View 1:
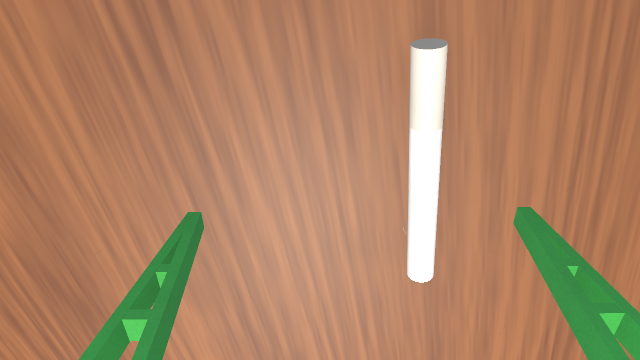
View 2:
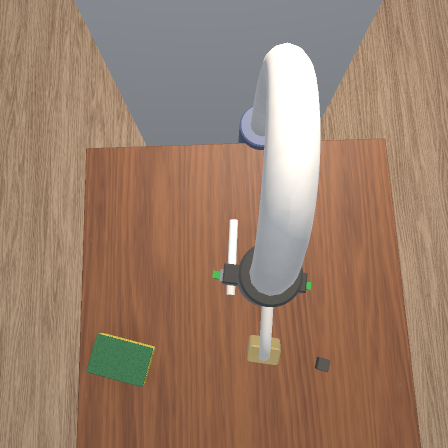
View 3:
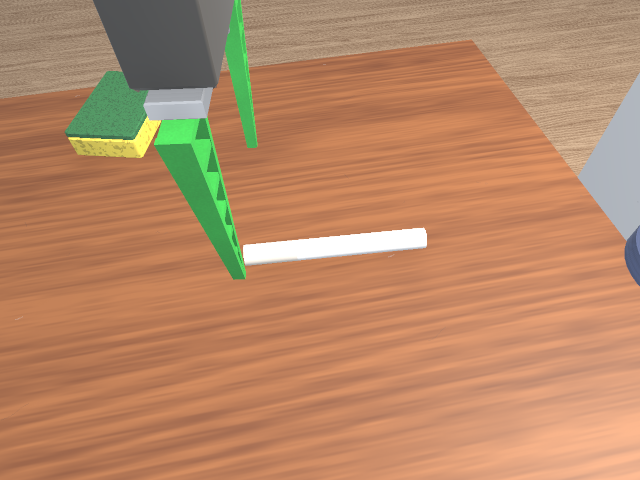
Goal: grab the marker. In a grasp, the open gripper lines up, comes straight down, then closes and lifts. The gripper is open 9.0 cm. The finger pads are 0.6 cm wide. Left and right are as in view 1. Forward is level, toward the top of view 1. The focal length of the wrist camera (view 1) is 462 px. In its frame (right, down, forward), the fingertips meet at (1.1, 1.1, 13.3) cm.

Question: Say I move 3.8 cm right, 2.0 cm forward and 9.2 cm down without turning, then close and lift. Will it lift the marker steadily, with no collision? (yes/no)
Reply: no

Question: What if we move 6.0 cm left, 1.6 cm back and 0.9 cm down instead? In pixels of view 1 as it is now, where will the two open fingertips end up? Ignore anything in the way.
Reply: (29, 243) and (308, 239)

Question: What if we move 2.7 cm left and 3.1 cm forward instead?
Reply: (77, 122) and (434, 116)

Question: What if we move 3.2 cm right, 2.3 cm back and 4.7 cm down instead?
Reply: (315, 194) and (539, 190)

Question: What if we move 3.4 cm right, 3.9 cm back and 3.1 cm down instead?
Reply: (319, 250) and (550, 247)
